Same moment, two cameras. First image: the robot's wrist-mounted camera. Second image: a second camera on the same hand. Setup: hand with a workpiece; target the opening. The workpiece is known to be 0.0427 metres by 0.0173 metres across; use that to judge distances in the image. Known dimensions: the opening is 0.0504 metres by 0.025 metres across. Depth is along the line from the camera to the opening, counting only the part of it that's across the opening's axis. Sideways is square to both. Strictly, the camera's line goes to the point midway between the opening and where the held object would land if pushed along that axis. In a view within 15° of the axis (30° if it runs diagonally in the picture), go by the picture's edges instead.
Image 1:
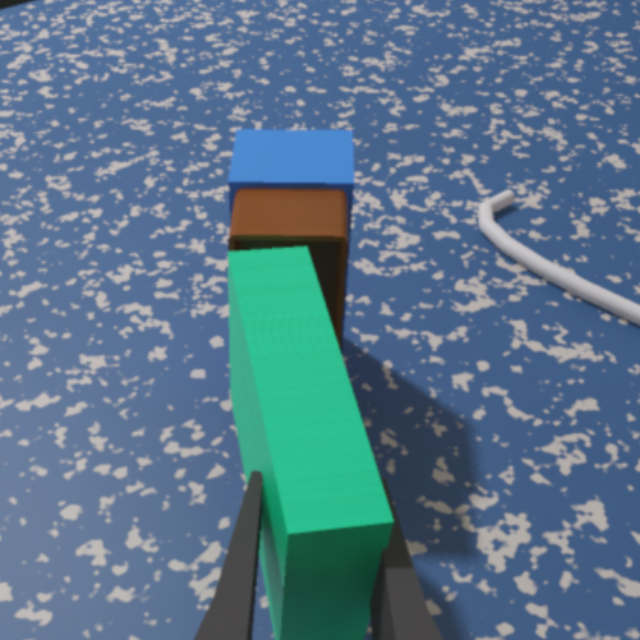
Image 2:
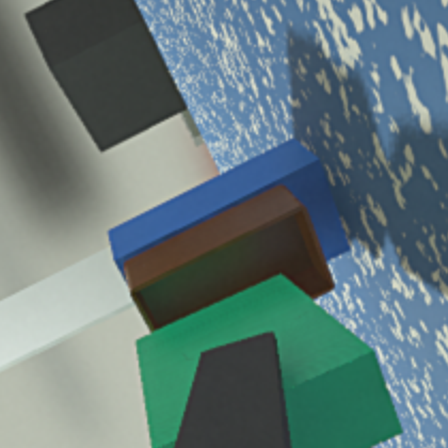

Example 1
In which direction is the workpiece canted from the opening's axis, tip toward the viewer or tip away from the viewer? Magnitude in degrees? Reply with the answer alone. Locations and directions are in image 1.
1 deg toward

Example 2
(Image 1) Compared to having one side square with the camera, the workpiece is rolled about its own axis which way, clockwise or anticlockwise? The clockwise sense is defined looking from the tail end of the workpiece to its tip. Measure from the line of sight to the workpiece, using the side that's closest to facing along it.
Clockwise

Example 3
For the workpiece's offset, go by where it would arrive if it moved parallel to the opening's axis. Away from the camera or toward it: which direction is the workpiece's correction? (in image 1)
Away from the camera.

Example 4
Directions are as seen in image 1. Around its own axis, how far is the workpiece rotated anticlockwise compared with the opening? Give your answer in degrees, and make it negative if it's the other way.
-2

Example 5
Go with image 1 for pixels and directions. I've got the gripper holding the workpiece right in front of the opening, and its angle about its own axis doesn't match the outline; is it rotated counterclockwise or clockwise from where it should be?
It's rotated 2° clockwise from where it should be.

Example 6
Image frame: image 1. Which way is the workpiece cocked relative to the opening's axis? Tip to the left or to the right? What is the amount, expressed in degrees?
12 deg left

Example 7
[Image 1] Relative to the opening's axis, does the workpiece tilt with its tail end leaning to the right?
Yes
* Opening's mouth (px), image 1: (287, 329)
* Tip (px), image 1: (265, 328)
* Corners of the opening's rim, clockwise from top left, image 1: (233, 239), (342, 241), (332, 404), (243, 402)
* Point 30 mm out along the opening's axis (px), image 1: (282, 411)
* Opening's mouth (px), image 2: (235, 289)
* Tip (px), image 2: (220, 335)
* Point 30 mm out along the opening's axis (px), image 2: (260, 337)
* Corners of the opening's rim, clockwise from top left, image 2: (134, 292), (302, 209), (331, 287), (173, 363)
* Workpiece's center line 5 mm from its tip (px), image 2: (223, 340)
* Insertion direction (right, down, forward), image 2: [-0.19, -0.52, 0.83]
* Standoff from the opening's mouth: 11.2 mm
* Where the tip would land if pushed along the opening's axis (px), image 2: (212, 318)
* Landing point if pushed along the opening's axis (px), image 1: (267, 299)

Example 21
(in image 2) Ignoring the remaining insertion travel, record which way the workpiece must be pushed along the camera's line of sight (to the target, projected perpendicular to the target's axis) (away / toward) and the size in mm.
Toward, 4.8 mm

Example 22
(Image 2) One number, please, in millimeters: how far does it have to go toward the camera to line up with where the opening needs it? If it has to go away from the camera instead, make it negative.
+4.8 mm
